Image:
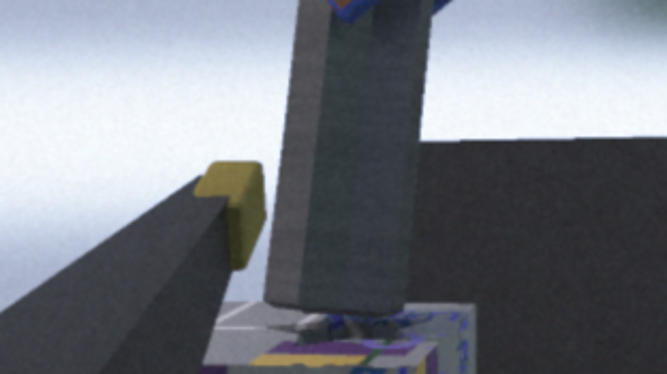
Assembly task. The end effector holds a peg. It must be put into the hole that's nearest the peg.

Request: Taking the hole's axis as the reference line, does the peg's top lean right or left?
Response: Right
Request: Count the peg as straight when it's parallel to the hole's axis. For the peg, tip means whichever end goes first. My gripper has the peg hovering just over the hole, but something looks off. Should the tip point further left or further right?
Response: Further right.
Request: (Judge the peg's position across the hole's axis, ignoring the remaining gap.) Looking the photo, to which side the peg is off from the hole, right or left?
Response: Left
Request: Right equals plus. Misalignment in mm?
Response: -2.4 mm
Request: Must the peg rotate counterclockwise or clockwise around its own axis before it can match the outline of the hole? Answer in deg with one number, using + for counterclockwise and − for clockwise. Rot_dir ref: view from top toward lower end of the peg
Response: -4
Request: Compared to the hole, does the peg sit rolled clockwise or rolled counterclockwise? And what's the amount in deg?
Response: Counterclockwise, 4 degrees
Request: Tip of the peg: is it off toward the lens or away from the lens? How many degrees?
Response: Toward the lens, 7°
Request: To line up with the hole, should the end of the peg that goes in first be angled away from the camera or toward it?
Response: away
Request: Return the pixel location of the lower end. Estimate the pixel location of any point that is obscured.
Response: (336, 313)
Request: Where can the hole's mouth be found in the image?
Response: (348, 328)
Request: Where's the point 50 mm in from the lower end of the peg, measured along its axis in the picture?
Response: (364, 52)
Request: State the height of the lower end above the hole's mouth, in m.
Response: 0.0028 m
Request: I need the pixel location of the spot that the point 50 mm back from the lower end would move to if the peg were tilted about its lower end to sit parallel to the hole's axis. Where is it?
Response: (336, 48)
